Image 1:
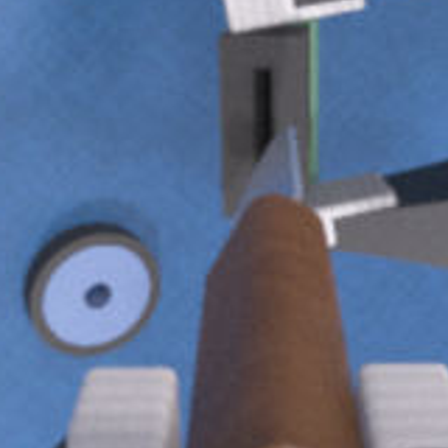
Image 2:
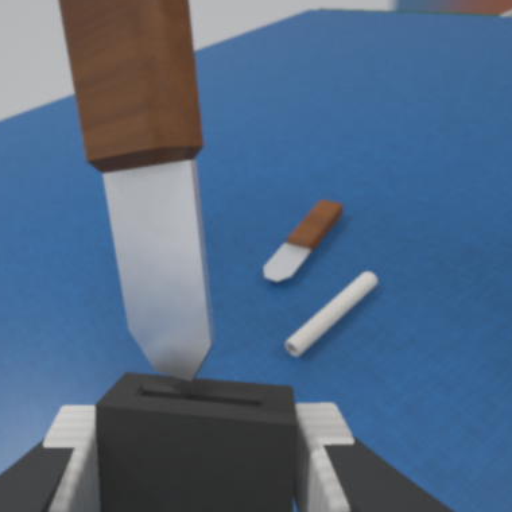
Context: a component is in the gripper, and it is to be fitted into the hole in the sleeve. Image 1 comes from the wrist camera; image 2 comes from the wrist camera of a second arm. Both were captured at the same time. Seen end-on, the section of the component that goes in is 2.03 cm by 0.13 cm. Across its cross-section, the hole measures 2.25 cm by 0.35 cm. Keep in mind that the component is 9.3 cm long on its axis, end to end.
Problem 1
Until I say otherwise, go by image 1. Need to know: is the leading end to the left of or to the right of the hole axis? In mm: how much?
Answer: 0.4 mm right
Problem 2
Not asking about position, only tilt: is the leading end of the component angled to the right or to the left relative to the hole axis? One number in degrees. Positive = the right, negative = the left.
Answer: -6
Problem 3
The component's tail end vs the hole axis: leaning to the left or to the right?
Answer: Right
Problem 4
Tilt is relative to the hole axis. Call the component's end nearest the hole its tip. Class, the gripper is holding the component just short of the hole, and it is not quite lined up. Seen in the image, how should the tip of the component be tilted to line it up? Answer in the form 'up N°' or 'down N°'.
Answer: down 6°
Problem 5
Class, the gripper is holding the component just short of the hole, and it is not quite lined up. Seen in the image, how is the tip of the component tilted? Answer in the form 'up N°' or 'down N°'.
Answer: up 6°
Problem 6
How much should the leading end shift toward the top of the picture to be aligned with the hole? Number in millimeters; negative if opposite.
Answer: 5.0
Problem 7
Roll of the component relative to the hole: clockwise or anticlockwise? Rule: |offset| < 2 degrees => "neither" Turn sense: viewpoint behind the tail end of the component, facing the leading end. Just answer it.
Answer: Clockwise
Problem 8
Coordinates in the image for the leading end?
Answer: (262, 159)
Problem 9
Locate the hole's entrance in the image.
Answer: (262, 129)
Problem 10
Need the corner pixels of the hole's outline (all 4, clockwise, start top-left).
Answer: (252, 69), (271, 69), (272, 187), (254, 187)
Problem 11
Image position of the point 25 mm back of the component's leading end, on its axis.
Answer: (263, 216)
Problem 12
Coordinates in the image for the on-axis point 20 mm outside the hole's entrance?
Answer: (251, 155)
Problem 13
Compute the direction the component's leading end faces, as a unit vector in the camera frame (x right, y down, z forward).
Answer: [0.01, -0.33, 0.94]
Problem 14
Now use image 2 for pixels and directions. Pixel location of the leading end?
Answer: (174, 375)
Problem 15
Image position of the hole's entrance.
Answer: (200, 395)
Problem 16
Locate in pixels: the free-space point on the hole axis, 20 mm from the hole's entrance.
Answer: (202, 290)
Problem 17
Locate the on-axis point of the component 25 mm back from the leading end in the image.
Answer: (155, 243)
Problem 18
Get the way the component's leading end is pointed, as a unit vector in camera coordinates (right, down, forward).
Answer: [0.11, 0.96, 0.27]
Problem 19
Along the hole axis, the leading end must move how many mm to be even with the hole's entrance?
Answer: 3.6 mm
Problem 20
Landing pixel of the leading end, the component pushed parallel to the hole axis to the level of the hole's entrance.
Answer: (173, 393)
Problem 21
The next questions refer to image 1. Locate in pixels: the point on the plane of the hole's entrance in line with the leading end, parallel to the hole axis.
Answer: (264, 155)
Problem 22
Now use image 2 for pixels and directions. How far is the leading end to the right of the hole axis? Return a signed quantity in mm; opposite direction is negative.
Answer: -4.9
